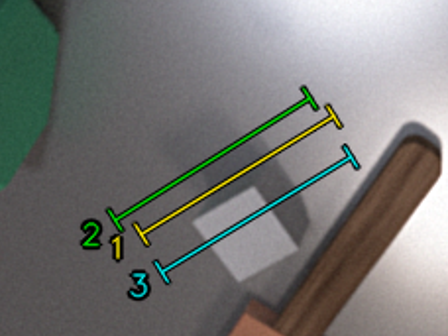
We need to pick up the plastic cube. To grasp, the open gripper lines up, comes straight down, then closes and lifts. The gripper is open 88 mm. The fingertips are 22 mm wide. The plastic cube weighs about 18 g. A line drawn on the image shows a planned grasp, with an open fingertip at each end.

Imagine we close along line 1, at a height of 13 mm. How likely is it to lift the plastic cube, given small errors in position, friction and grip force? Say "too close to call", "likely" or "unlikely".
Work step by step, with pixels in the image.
Open fingertips: (141, 234) and (333, 116)
Way in: clear.
The fingers overlap it by 14 mm from their tips.
Width at the pads: 26 mm
Once gripped, the pads press on it head-on.
Weight: about 18 g
Center of mass: (254, 221), 12 mm horizontally from the middle of where it's gripped
The pads can hold that.
Answer: likely
